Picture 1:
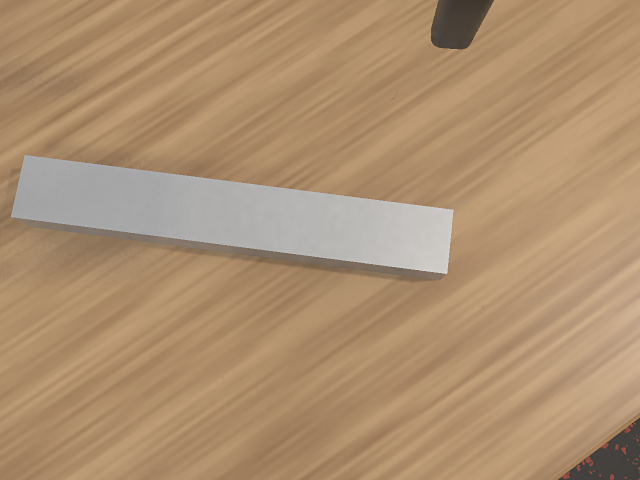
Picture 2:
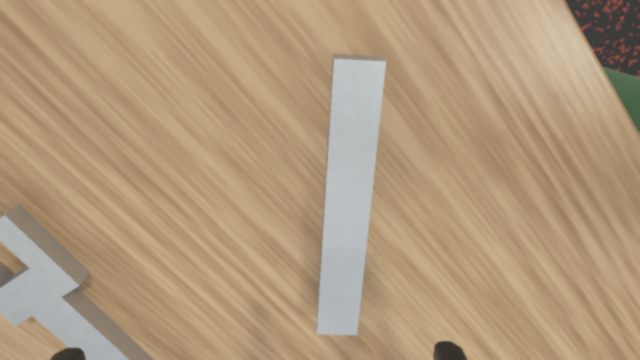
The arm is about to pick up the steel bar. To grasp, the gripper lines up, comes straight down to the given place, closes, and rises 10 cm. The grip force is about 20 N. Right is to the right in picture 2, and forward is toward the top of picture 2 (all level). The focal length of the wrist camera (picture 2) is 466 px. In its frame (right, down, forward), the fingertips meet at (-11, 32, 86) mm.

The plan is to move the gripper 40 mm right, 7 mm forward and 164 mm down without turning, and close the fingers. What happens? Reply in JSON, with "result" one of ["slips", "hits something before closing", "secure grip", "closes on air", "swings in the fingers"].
{"result": "swings in the fingers"}

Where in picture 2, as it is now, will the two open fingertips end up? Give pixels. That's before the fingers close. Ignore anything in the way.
(307, 102) and (434, 101)

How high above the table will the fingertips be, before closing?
11 mm
